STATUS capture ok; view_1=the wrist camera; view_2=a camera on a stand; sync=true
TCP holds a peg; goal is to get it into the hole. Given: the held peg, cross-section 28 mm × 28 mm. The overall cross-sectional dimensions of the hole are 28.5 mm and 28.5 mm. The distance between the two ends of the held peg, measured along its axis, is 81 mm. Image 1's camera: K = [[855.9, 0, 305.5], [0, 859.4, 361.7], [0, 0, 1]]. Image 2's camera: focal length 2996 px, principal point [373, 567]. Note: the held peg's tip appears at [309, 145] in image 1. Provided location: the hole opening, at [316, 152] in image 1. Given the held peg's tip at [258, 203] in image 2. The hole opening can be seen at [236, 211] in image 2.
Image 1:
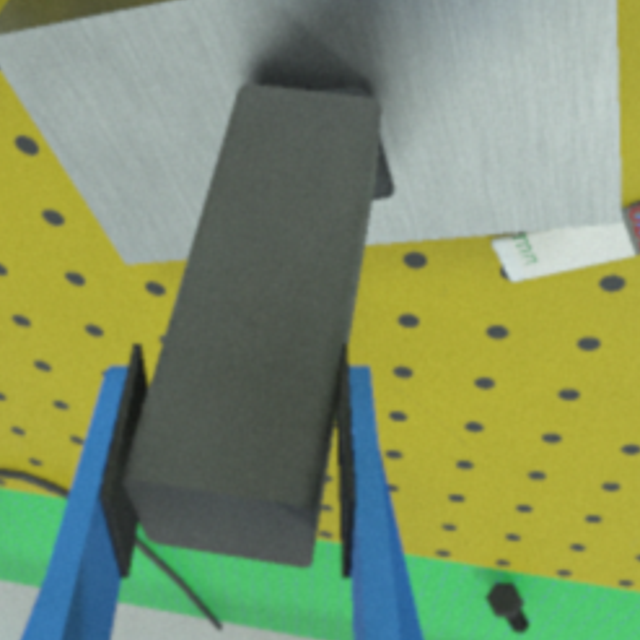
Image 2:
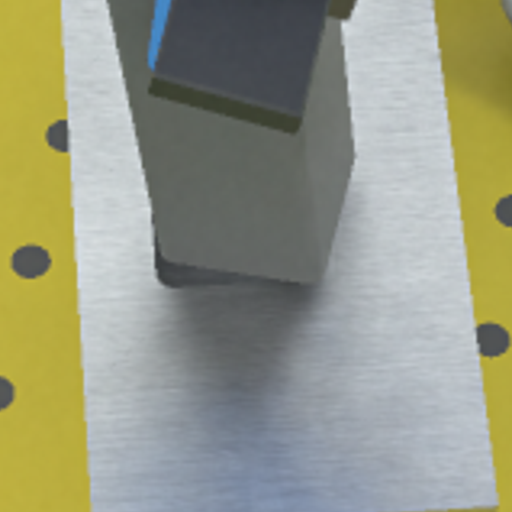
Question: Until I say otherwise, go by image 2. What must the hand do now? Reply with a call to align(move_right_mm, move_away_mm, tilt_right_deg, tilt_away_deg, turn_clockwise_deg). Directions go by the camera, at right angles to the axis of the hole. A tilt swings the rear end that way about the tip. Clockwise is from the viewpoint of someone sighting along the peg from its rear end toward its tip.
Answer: align(-3.6, -0.3, 5, 0, -18)
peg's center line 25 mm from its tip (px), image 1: [287, 241]
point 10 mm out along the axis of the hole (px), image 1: [307, 185]
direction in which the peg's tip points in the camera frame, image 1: [0.16, -0.85, 0.51]
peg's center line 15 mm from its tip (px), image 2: [250, 150]
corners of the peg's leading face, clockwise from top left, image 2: [197, 122], [358, 146], [321, 286], [156, 260]
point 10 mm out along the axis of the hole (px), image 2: [236, 176]
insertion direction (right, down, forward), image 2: [-0.03, 0.46, 0.89]
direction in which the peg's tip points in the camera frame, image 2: [0.06, 0.46, 0.89]
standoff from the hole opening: 2 mm
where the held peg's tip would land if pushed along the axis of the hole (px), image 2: [258, 209]
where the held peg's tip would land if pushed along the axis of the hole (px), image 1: [310, 138]
